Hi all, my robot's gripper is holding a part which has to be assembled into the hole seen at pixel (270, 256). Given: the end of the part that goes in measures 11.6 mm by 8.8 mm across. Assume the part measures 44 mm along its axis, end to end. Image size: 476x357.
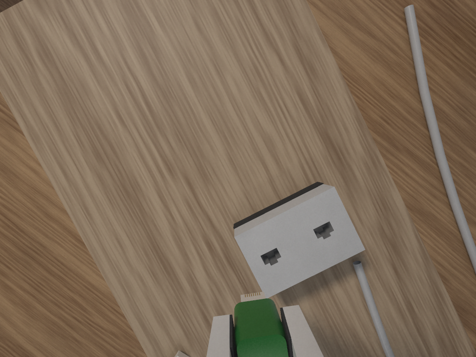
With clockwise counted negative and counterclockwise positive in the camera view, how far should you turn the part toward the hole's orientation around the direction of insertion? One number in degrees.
+19°

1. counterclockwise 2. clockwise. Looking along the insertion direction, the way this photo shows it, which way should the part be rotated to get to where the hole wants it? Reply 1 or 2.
1

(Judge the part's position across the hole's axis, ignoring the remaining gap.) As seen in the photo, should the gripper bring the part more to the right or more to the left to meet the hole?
It should bring it more to the right.

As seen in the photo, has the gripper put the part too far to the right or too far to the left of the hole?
It has put it too far to the left.

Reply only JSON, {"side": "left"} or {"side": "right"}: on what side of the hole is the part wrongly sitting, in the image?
{"side": "left"}

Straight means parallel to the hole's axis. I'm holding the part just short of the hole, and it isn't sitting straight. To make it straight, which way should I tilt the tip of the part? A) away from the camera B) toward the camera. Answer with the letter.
B

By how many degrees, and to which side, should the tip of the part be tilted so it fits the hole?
2° to the right

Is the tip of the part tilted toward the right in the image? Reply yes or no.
no

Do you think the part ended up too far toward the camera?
No
